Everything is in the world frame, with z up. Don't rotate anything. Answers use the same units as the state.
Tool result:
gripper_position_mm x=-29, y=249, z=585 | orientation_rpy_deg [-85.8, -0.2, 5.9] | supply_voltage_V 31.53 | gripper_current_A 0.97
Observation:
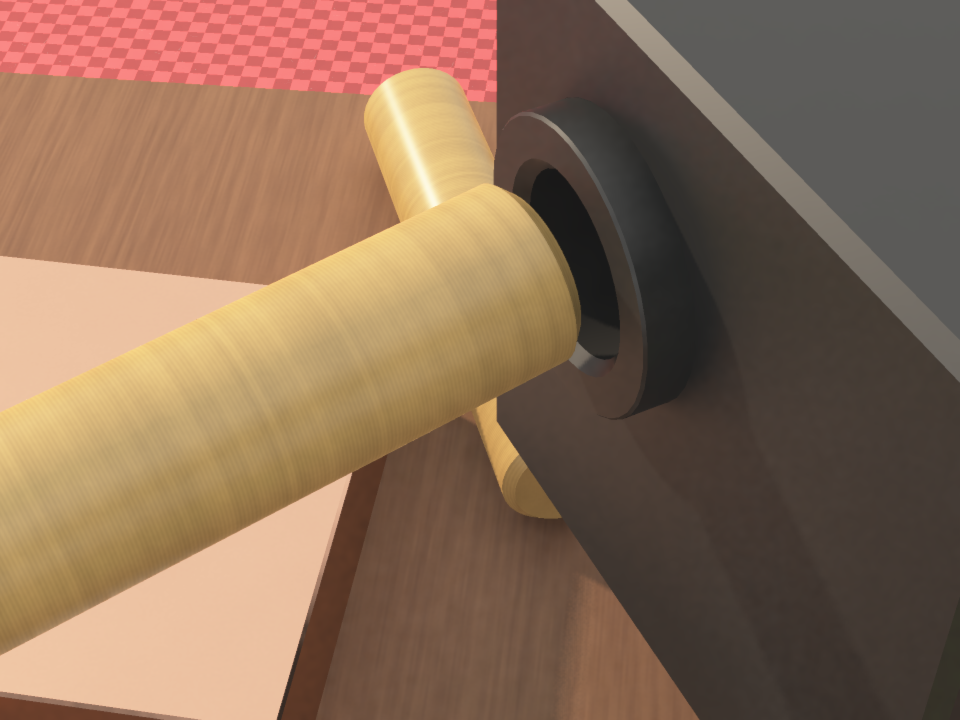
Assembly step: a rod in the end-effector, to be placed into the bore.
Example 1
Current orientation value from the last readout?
[-85.8, -0.2, 5.9]
